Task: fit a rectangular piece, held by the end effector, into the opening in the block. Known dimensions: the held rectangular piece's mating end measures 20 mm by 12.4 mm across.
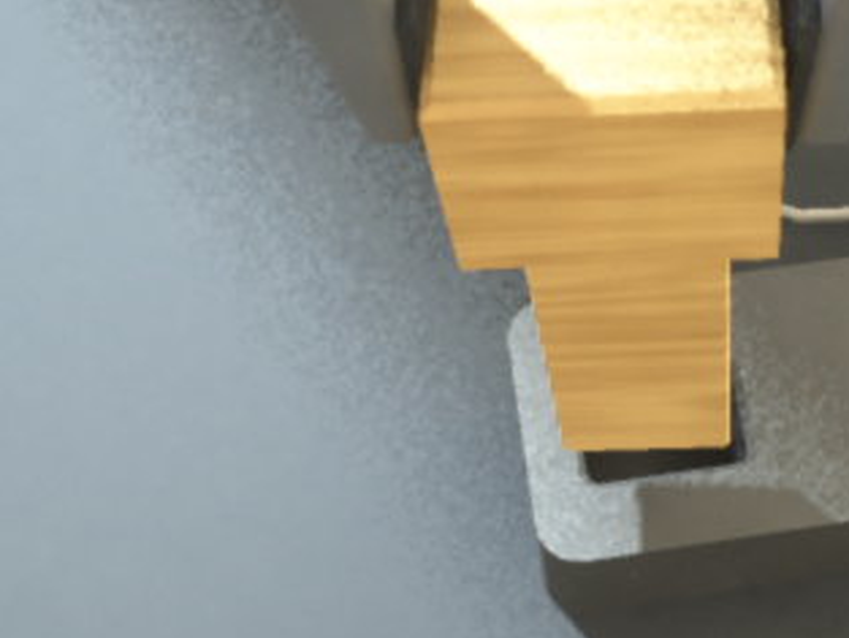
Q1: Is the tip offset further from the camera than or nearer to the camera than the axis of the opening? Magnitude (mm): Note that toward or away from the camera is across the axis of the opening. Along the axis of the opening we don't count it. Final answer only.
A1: 4.6 mm nearer
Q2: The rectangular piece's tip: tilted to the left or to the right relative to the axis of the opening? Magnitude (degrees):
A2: 6 deg right
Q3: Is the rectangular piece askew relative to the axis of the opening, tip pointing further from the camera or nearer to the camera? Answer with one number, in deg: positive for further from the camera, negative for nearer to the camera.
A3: -8
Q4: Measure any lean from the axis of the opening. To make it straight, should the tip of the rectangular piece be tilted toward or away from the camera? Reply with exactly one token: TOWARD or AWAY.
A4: AWAY
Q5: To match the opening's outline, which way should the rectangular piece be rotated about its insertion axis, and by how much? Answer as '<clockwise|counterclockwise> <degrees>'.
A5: counterclockwise 9
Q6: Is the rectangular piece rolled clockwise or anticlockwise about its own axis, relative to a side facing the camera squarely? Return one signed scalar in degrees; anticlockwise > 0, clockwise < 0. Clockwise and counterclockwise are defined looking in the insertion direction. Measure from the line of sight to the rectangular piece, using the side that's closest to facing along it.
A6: -5
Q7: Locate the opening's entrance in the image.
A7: (660, 422)
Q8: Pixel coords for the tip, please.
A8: (645, 403)
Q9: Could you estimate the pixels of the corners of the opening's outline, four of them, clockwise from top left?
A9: (572, 385), (730, 362), (750, 459), (588, 483)
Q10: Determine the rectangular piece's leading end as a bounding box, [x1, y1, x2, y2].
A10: [562, 357, 729, 451]
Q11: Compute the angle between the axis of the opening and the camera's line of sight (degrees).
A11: 21
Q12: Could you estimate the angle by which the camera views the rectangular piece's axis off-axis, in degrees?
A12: 30
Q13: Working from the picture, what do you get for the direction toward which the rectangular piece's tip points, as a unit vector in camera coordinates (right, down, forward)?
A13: [0.07, 0.47, 0.88]
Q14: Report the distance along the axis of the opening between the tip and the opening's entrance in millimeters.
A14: 17.6 mm
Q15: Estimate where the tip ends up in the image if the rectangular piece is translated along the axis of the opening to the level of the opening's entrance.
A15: (641, 452)
